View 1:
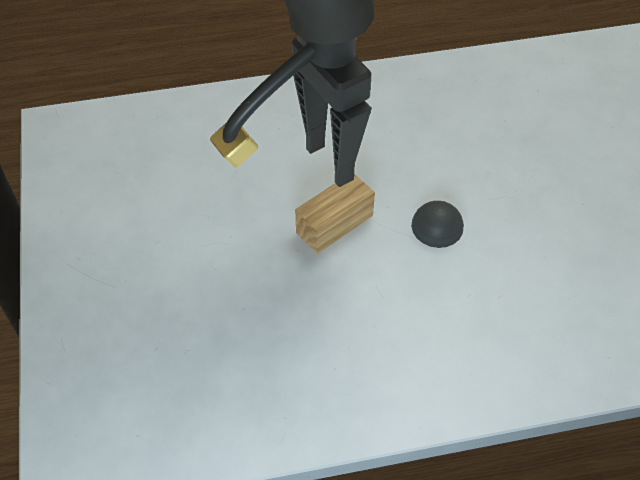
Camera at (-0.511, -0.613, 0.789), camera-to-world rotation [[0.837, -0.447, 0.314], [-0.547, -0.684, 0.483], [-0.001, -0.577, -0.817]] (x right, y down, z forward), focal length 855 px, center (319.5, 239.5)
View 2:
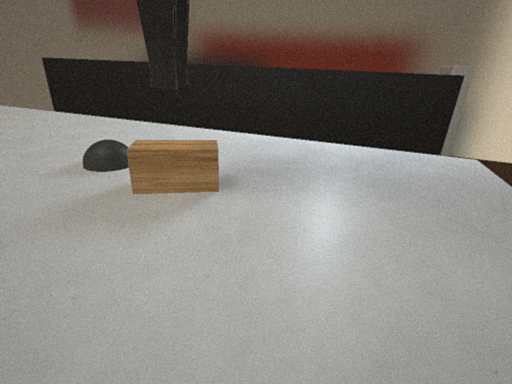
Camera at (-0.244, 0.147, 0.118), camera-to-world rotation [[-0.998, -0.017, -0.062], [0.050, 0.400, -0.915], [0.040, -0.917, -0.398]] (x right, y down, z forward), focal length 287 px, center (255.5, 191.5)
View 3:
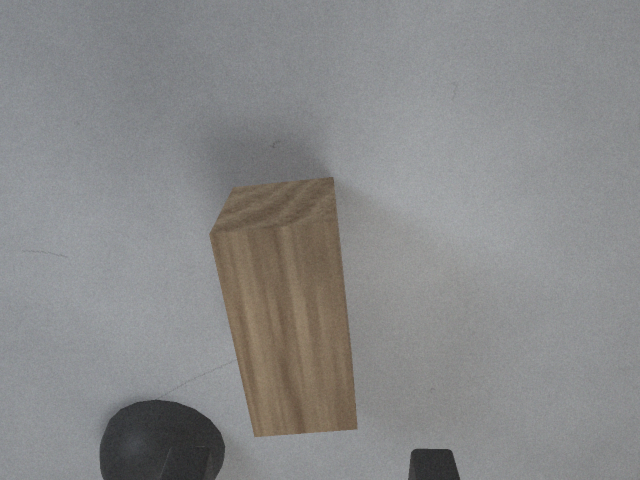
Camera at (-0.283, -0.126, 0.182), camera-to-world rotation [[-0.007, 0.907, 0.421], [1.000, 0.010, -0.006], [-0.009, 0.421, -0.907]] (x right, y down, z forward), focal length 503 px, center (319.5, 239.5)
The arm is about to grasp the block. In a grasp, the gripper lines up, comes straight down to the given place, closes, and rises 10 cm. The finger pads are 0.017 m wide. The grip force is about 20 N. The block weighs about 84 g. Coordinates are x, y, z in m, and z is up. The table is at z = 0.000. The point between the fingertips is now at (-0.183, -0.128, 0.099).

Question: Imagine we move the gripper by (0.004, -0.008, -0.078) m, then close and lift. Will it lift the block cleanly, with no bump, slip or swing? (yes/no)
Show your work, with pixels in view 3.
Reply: Open fingertips: (236, 309) and (355, 310)
Their height above the table: 0.021 m
Way in: clear.
The fingers overlap it by 0.022 m from their tips.
Width at the pads: 0.040 m
Once gripped, the pads press on it about 5° from head-on.
Weight: about 84 g
Center of mass: (294, 305), 0.003 m horizontally from the middle of where it's gripped
The pads can hold that.
Answer: yes
